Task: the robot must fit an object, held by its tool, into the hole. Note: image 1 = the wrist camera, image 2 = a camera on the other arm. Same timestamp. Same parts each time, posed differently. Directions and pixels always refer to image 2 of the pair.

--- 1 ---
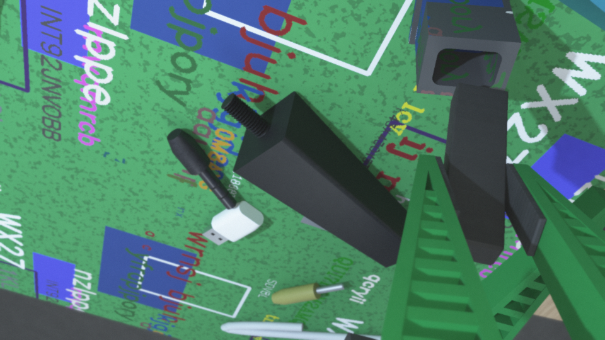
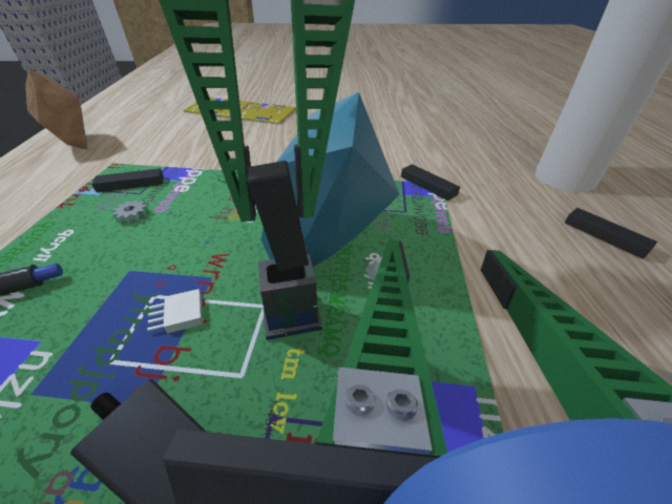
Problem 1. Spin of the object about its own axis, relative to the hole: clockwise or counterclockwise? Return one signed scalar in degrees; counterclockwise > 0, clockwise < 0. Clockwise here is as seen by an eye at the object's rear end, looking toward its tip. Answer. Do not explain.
-2
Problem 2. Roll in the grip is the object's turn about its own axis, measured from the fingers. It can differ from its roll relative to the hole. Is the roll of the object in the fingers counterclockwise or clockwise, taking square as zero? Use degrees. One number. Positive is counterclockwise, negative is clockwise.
+1
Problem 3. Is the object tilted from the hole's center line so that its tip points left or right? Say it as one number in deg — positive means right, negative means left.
+6
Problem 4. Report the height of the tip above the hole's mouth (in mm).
9

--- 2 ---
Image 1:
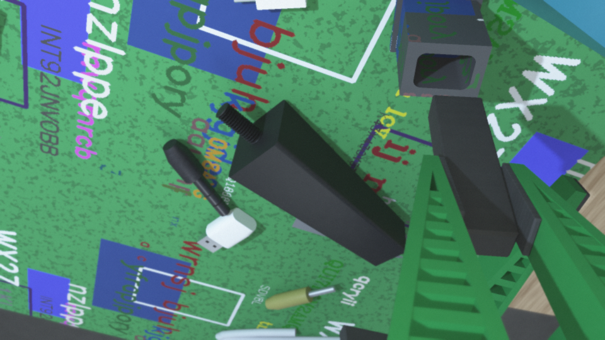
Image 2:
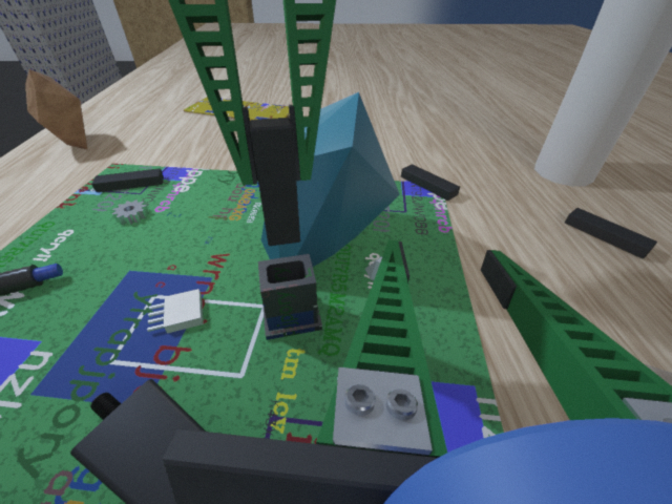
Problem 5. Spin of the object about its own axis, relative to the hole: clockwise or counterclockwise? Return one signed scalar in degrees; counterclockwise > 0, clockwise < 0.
0
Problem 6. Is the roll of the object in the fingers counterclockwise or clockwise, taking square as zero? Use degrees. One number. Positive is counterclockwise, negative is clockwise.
+2
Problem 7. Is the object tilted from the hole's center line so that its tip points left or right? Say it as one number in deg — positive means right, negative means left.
0
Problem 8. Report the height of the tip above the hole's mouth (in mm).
20

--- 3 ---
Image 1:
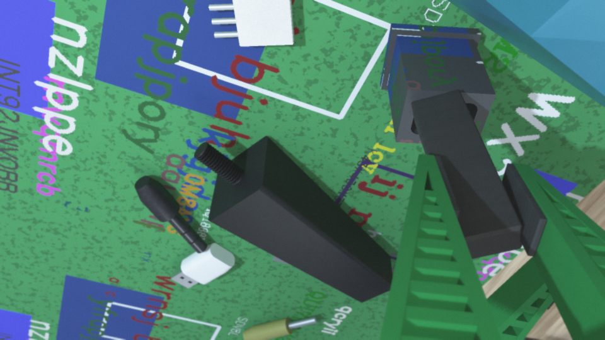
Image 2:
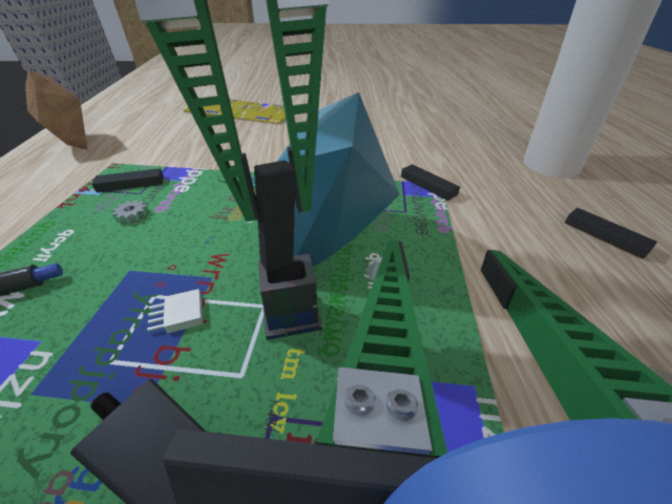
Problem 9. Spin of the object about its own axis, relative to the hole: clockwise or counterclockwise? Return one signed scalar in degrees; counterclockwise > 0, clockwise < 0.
+19
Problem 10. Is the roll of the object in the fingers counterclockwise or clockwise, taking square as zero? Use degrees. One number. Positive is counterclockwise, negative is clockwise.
+19
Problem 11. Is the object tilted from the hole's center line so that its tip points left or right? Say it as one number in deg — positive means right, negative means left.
-5
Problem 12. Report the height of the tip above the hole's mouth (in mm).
1

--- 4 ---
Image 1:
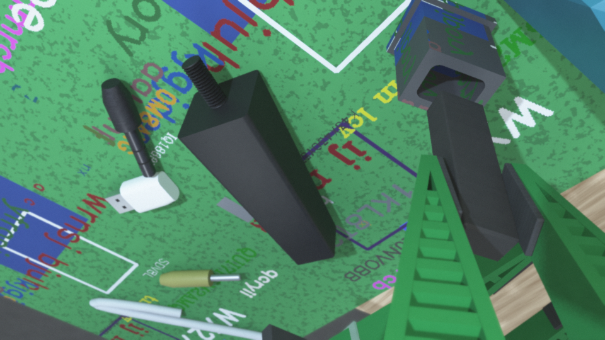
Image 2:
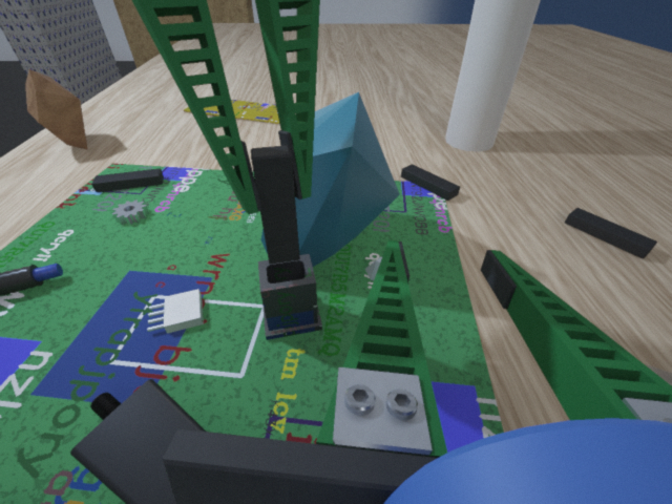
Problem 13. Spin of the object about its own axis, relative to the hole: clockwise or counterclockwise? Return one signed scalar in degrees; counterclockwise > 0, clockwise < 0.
0
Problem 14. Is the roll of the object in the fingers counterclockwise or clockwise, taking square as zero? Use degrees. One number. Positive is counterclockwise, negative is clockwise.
-17
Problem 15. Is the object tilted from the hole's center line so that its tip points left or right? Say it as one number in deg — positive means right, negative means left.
0
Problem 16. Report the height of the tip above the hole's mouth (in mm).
10

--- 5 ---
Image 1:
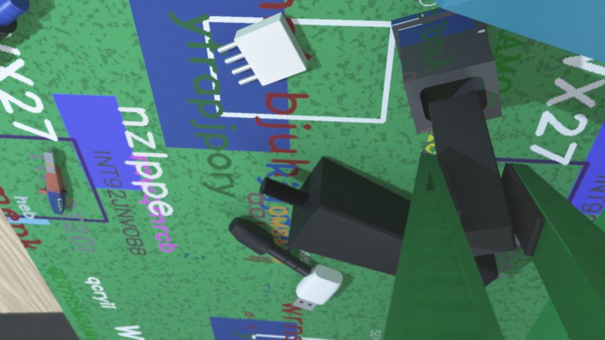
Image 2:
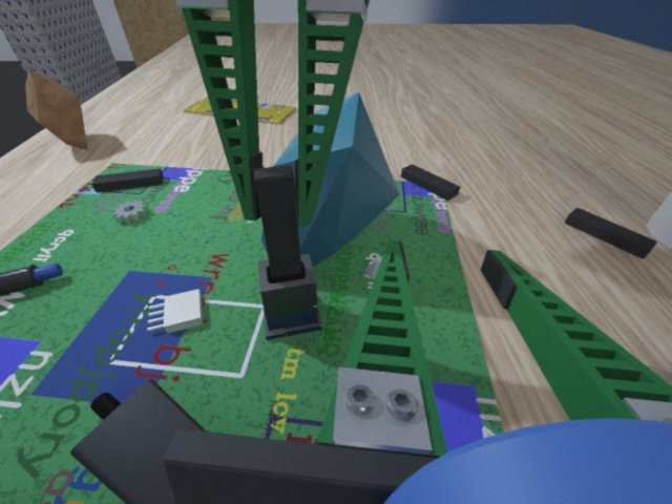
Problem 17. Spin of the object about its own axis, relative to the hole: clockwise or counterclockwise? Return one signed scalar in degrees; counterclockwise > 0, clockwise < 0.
0
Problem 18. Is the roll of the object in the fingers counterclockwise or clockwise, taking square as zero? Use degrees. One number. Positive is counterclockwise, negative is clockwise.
+23
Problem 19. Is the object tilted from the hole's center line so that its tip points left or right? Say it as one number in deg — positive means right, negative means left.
0
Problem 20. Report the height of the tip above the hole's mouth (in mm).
2
